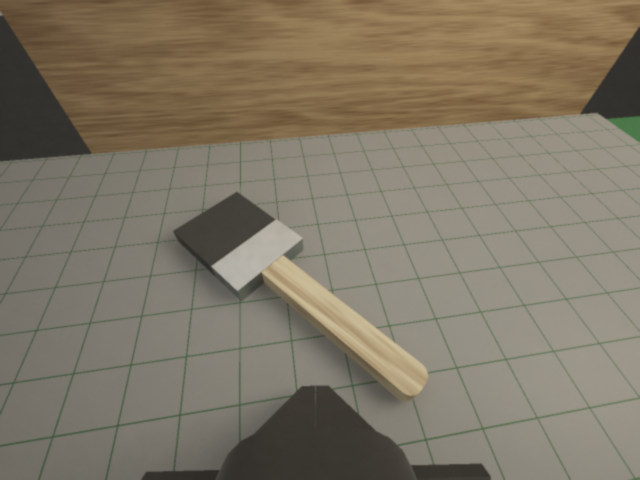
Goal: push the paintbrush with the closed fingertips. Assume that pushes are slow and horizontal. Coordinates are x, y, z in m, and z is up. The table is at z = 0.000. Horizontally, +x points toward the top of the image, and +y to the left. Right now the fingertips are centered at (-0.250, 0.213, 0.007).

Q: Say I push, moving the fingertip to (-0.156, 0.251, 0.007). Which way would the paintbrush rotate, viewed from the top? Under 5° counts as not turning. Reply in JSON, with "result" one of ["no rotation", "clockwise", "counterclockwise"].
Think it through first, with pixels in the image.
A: The push goes from (315, 392) to (260, 245).
In the image, it goes mostly up.
The center of mass is at (270, 266).
The push's line passes through the center of mass.
Pushing up, through the center of mass, slides it with almost no turn.
Answer: {"result": "no rotation"}
